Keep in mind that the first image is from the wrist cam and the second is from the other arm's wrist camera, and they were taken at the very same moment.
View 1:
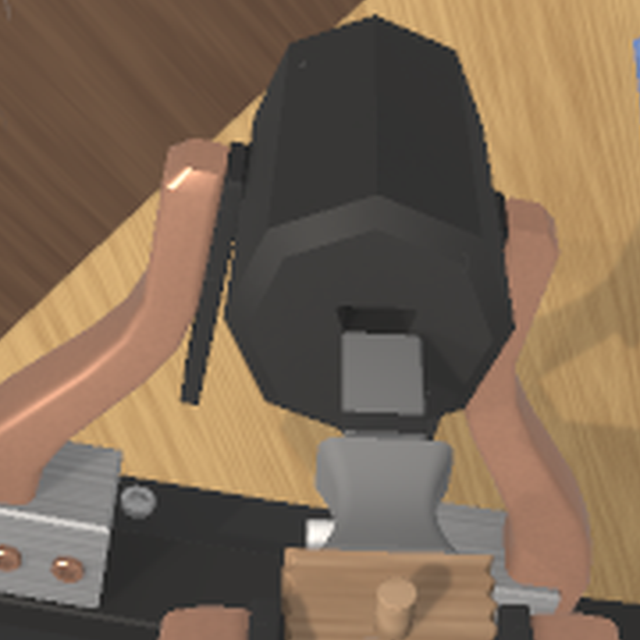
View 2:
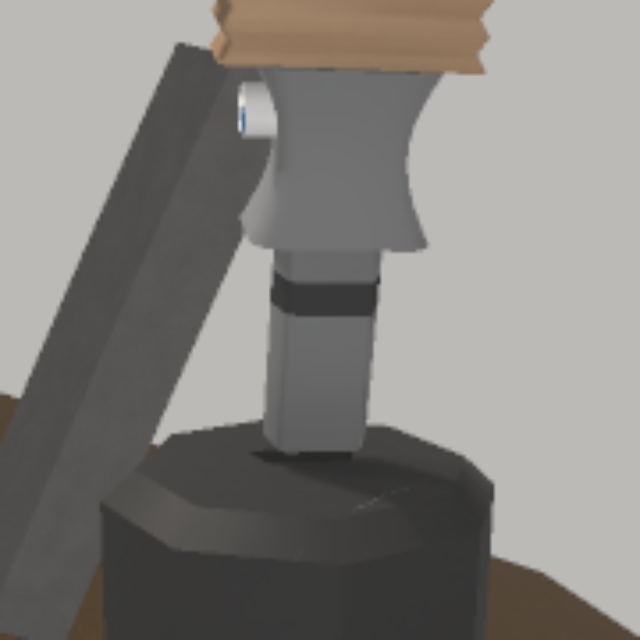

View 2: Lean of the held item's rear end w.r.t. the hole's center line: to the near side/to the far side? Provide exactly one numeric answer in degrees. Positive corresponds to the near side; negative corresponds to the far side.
9

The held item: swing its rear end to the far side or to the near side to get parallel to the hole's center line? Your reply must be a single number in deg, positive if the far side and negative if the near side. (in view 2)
9

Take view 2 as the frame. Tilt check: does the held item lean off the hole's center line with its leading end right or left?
Left

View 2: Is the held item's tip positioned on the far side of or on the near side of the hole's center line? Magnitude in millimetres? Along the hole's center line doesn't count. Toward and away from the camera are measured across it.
Near side, 1 mm

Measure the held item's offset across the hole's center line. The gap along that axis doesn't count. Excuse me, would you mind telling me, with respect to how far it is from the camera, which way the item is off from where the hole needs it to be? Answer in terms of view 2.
Too near the camera

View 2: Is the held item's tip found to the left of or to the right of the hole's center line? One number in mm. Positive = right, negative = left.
1

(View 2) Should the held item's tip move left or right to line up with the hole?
Left

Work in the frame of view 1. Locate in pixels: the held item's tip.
(380, 344)

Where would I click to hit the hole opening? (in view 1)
(376, 321)

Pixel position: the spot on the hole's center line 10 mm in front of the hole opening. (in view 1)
(376, 391)

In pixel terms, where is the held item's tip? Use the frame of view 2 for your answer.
(316, 443)

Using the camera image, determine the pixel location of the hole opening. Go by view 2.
(305, 455)

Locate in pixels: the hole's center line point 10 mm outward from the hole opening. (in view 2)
(307, 303)

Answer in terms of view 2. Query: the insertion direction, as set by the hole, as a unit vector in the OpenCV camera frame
[-0.01, 0.96, 0.27]

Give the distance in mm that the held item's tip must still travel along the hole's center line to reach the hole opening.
1 mm

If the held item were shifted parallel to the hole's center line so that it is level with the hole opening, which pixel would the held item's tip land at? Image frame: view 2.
(316, 462)

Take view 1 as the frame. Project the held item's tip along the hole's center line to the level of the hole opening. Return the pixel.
(380, 336)

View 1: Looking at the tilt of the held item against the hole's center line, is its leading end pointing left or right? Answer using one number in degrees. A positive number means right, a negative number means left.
0
